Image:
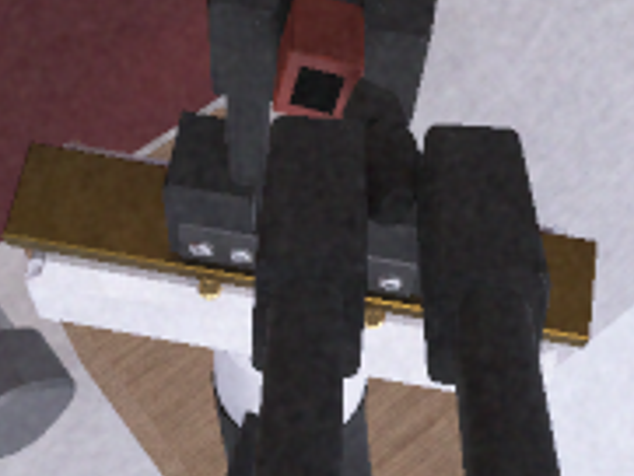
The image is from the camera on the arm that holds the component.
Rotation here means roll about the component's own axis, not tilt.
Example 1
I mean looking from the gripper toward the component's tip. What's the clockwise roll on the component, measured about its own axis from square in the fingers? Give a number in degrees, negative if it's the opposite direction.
23

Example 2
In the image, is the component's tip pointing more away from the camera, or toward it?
Away

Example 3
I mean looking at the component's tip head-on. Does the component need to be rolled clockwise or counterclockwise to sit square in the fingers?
Clockwise
